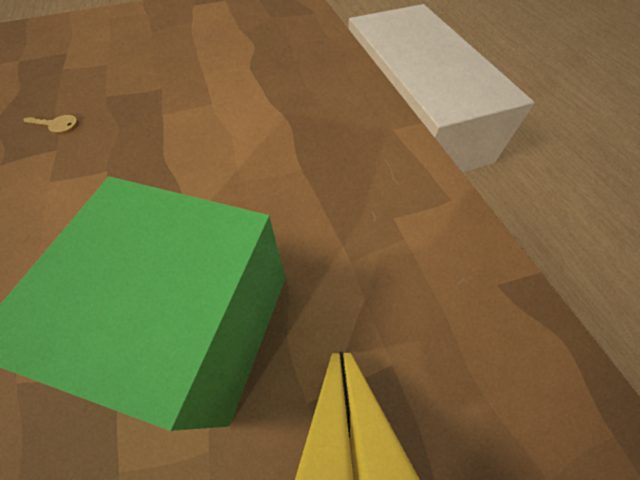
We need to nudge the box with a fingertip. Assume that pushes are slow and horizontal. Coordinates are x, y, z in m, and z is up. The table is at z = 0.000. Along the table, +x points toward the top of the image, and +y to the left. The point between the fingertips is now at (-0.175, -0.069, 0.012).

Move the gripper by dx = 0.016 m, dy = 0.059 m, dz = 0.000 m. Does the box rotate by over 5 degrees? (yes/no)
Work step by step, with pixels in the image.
The push goes from (341, 362) to (228, 329).
In the image, it goes mostly left.
The center of mass is at (170, 304). Projected to the push's height, it's at (187, 317).
The push's line passes through the center of mass.
Pushing left, through the center of mass, slides it with almost no turn.
Answer: no

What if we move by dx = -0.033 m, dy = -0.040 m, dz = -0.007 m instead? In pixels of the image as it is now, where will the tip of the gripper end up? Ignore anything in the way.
(428, 439)
